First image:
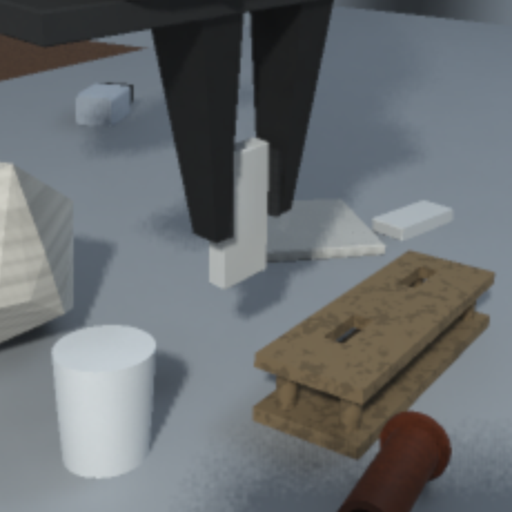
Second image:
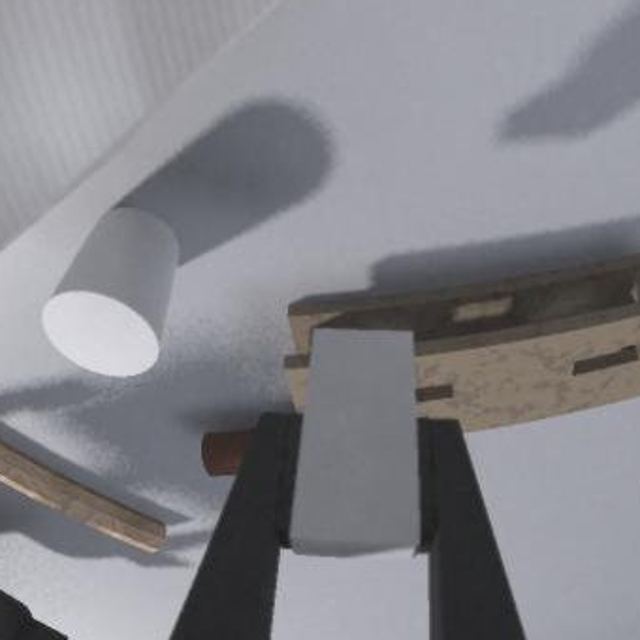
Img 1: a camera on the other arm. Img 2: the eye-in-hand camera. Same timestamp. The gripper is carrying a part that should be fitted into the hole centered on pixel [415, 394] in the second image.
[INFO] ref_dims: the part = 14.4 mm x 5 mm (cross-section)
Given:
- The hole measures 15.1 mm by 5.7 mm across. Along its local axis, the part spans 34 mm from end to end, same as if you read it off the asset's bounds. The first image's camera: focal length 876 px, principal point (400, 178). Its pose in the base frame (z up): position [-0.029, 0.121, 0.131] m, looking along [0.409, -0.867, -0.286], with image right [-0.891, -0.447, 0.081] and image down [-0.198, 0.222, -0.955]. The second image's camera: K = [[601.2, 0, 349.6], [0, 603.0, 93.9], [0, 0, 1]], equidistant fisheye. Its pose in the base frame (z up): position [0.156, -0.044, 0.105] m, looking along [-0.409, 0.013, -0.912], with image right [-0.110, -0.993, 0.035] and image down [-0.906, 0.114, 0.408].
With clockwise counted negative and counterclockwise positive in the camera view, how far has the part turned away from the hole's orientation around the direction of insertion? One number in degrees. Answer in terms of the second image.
-7°
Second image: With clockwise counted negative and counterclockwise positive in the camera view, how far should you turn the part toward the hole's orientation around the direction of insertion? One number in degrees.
+7°
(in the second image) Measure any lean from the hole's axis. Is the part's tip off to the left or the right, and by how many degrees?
The right, 5°
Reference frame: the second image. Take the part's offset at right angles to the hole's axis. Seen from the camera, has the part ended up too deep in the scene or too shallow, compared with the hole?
Too shallow
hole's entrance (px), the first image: (349, 328)
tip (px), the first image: (238, 277)
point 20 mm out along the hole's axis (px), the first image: (354, 251)
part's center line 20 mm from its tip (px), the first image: (238, 202)
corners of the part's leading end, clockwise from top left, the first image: (212, 284), (251, 264), (263, 270), (224, 289)
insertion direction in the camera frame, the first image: [-0.08, 0.95, 0.29]
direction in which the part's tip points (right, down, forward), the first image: [-0.08, 0.93, 0.37]
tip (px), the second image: (363, 338)
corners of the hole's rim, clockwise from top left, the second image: (374, 390), (454, 380), (454, 397), (376, 407)
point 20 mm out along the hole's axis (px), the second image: (427, 483)
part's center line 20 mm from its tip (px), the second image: (358, 453)
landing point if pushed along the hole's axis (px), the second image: (360, 298)
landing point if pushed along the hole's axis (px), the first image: (237, 310)
